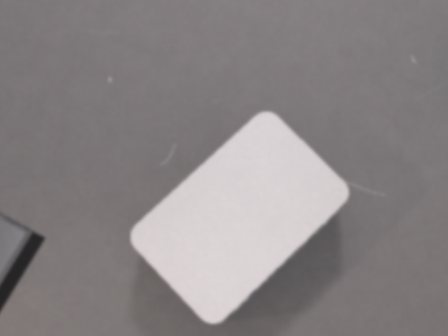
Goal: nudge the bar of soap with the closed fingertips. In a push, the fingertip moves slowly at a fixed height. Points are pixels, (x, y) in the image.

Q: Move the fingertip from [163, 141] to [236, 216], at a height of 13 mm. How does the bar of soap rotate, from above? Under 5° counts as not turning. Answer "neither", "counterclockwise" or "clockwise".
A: neither
